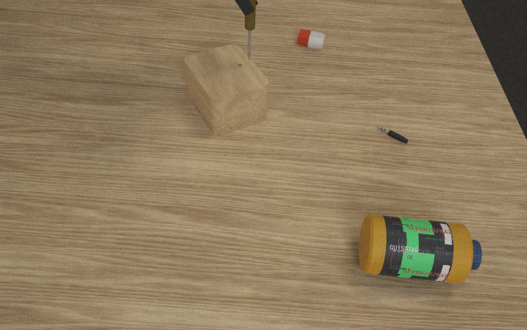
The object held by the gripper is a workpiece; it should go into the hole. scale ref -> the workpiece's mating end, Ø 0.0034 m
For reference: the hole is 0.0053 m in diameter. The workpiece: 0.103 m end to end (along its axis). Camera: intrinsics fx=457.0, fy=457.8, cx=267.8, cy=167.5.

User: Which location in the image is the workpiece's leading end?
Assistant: (249, 60)
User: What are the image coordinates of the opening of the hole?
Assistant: (240, 65)
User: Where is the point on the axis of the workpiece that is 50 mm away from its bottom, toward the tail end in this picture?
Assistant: (250, 19)
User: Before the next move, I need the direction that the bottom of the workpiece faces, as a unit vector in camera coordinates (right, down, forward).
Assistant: [-0.05, 0.66, 0.75]
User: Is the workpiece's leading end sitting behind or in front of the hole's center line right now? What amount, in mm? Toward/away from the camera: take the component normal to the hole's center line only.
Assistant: In front, 1.6 mm
